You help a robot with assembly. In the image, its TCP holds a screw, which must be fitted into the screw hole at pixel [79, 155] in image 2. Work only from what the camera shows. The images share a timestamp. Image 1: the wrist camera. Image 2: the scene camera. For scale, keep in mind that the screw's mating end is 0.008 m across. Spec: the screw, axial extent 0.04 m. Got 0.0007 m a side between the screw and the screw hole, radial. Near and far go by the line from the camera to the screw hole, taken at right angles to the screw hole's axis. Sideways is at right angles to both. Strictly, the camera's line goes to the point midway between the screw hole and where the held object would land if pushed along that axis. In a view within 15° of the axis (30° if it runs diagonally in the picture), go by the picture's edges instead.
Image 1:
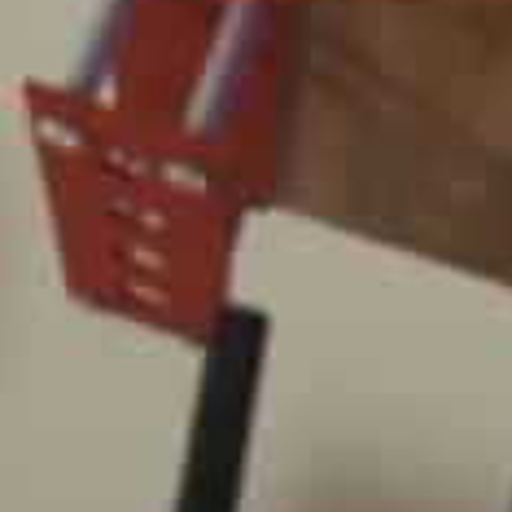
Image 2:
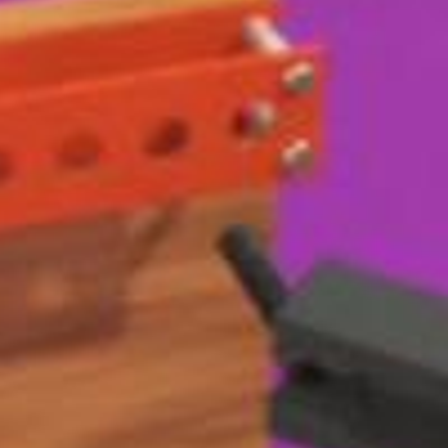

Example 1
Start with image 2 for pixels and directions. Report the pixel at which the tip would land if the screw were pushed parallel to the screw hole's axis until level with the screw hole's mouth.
[217, 216]

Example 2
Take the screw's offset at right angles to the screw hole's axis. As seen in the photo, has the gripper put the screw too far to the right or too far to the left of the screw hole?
It has put it too far to the right.

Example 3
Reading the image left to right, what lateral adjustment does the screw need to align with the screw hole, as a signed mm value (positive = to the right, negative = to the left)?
-13 mm

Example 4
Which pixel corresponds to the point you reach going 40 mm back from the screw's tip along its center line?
[318, 365]

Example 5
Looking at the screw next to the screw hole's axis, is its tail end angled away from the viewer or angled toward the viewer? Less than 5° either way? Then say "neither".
Away

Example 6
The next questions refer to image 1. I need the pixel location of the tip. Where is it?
[242, 313]

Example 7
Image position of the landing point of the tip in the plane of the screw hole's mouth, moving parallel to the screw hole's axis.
[265, 237]

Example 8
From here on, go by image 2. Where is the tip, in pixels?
[235, 238]

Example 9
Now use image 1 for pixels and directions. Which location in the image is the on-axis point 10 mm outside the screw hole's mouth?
[113, 335]

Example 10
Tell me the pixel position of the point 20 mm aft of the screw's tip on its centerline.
[207, 506]

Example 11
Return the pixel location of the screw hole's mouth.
[140, 261]

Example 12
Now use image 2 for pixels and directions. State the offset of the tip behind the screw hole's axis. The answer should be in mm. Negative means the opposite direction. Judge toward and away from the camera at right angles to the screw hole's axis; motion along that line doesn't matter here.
30

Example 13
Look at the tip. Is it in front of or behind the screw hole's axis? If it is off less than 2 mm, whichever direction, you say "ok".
Behind

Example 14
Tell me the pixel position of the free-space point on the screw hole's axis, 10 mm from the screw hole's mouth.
[97, 178]

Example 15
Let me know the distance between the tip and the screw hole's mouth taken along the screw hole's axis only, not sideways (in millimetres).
9 mm

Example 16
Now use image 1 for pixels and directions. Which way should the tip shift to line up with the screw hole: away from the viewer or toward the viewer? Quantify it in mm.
Away, 30 mm

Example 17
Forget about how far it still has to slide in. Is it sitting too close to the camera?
Yes
